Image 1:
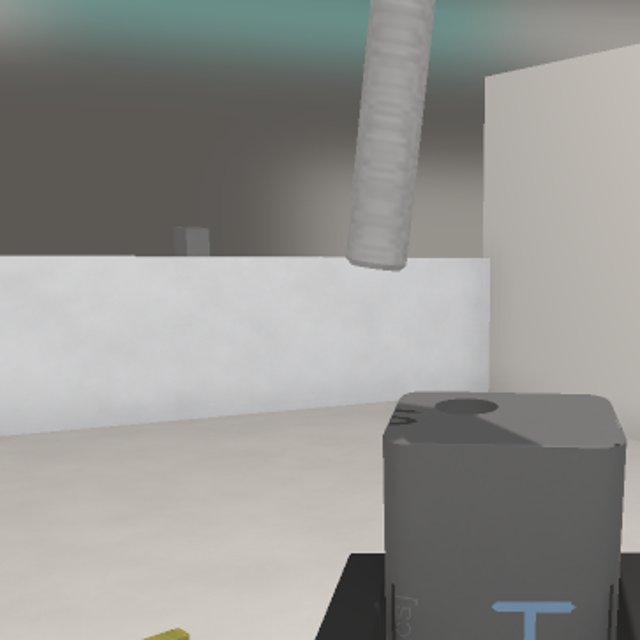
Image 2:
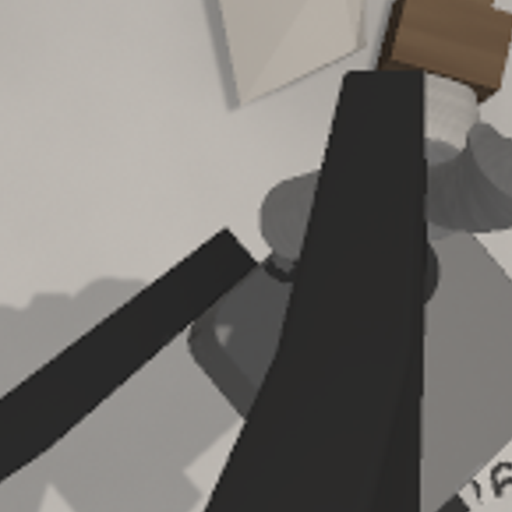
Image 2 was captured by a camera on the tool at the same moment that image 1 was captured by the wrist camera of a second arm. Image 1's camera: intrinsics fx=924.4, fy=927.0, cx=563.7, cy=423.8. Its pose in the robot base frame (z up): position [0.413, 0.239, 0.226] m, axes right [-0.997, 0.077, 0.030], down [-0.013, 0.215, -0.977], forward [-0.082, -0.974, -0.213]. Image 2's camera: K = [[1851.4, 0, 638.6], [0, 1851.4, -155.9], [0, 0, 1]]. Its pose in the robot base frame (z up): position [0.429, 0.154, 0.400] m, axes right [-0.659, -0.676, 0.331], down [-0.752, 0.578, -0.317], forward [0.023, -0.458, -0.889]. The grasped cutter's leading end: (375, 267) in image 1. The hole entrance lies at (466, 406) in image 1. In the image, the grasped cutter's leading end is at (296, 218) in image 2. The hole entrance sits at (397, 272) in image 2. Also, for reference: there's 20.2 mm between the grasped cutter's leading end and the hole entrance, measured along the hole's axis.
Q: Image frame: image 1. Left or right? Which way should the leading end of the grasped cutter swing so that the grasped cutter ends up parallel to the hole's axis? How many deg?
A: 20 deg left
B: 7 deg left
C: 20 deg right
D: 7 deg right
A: D

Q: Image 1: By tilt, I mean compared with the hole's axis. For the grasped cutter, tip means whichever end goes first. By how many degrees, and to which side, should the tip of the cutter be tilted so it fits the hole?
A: 7° to the right

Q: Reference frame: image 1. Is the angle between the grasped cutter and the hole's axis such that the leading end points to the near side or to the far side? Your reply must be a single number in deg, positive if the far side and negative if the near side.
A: -3

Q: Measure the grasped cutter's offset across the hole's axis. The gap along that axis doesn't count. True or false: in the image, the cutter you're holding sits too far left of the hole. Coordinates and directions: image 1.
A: True

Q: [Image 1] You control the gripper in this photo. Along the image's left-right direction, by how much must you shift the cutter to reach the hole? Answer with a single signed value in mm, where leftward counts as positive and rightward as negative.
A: -12 mm

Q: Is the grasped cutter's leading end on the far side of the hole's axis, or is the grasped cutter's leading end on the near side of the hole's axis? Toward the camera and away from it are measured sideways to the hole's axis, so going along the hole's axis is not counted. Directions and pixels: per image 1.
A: near side

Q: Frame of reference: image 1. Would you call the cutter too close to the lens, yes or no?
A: Yes
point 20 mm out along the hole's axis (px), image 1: (467, 265)
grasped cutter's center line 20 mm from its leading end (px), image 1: (392, 106)
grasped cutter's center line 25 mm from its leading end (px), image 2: (370, 202)
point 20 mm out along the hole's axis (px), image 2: (433, 257)
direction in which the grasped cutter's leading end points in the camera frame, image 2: [-0.41, 0.23, 0.88]
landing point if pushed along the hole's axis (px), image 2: (273, 237)
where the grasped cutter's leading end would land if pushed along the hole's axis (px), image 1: (378, 418)

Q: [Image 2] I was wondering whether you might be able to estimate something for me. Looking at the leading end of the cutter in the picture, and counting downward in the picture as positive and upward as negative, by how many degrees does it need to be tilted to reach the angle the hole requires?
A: +2°
